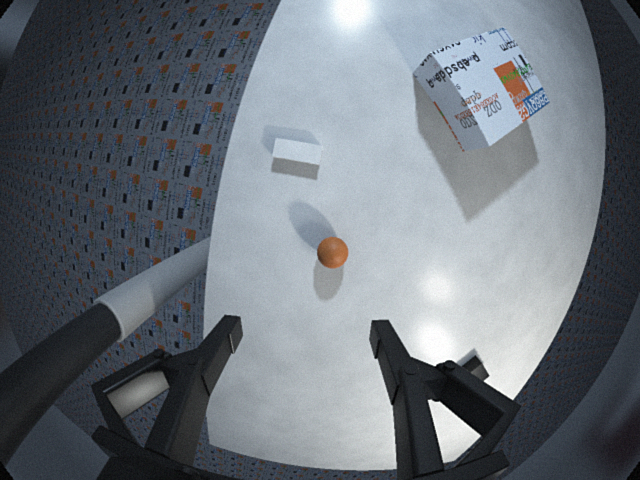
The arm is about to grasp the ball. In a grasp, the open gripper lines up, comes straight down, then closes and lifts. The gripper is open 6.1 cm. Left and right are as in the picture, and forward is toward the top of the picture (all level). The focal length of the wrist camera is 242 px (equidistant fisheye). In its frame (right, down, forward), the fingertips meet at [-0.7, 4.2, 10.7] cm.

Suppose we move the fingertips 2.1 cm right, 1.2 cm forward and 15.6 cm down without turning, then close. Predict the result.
A finger catches its edge, and pushes it aside.

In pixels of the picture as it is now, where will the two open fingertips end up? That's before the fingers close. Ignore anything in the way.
[305, 235] and [362, 236]

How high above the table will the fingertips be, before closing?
2.4 cm

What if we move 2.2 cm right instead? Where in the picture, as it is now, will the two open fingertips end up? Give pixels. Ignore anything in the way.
[287, 328] and [413, 326]

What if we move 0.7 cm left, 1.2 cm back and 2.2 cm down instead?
[243, 322] and [349, 326]
